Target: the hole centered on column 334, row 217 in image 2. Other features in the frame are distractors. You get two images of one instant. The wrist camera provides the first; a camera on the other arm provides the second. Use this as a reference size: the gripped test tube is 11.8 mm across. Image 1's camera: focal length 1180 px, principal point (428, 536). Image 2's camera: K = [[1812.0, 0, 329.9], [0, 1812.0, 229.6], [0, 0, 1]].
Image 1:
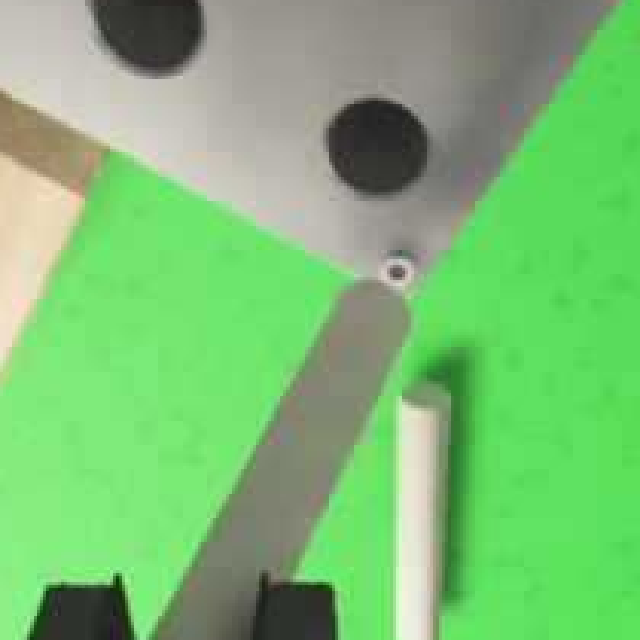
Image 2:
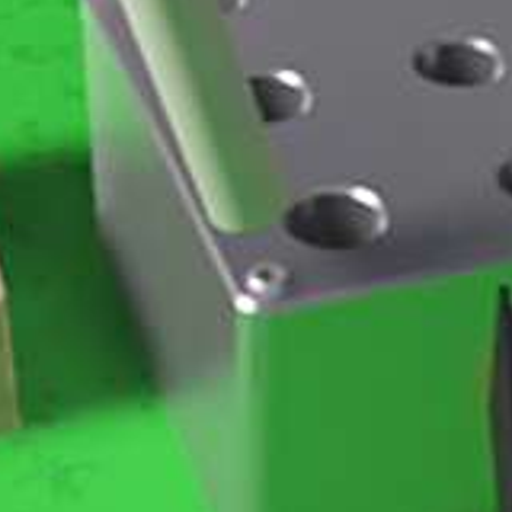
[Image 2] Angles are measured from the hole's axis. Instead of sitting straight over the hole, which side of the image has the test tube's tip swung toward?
Right
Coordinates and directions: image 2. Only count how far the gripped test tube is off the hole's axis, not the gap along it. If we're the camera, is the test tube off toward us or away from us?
toward us
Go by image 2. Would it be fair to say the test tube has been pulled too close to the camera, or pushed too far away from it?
pulled
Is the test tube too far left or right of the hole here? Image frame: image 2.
left
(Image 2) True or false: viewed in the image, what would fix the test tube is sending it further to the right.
True
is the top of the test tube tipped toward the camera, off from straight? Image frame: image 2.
no
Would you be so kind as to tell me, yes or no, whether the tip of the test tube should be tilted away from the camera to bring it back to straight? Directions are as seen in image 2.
Yes
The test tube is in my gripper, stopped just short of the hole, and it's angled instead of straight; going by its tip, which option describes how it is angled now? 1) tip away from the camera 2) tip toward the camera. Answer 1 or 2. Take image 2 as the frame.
2
